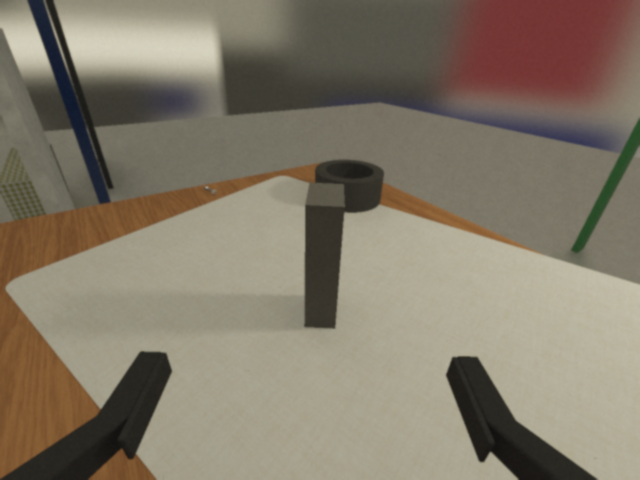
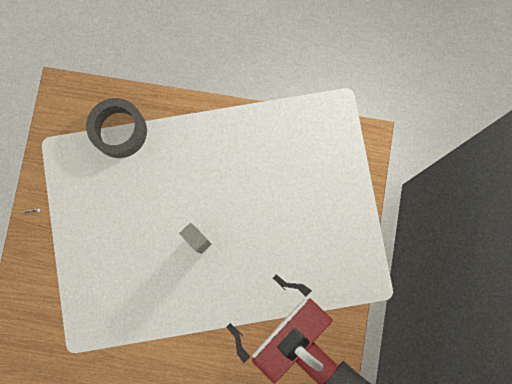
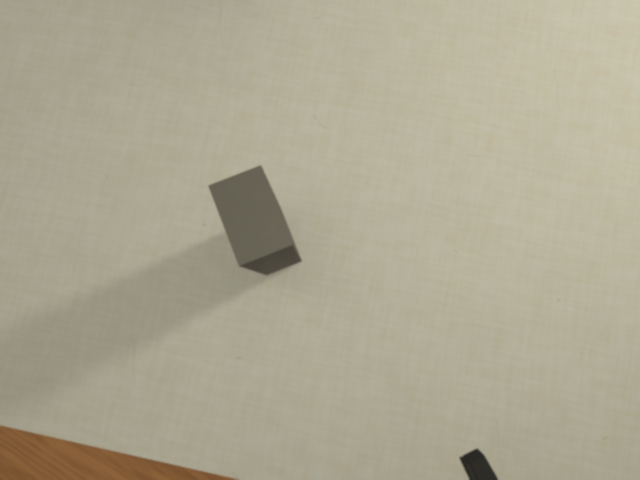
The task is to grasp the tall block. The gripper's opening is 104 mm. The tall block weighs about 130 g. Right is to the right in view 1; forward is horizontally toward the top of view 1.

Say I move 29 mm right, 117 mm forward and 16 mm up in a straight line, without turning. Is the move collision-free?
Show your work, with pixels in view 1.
Path of the gripper's tip: (310, 363) to (359, 198)
Height above the table: 115 mm to 131 mm
Nothing is in the way.
Answer: Yes.
